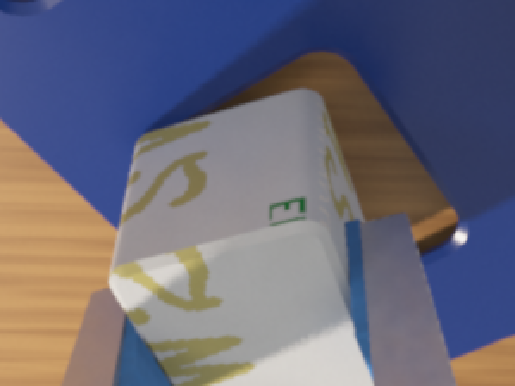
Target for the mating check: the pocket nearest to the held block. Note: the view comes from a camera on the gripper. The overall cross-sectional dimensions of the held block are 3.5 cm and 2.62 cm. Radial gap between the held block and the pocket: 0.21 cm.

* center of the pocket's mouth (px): (313, 198)
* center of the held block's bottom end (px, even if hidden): (264, 209)
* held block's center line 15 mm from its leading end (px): (261, 280)
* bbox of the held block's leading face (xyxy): [139, 87, 376, 307]
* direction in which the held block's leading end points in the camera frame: [0.04, -0.71, 0.70]
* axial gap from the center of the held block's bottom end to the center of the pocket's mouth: 1.0 mm
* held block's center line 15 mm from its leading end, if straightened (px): (264, 283)
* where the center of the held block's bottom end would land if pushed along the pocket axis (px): (264, 204)

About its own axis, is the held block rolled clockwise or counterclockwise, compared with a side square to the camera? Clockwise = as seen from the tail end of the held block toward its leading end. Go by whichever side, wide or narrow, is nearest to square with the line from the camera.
counterclockwise

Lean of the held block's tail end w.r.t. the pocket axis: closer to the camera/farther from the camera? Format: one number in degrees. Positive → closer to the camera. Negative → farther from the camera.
+2

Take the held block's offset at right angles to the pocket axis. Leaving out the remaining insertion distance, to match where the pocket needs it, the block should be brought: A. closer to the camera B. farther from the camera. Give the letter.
A

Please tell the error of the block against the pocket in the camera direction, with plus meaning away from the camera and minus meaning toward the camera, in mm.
+0.9 mm

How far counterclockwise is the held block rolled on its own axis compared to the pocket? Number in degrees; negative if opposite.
-15

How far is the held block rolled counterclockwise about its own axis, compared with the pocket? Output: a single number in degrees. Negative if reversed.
-15

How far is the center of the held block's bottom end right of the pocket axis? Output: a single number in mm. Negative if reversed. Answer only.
-6.9
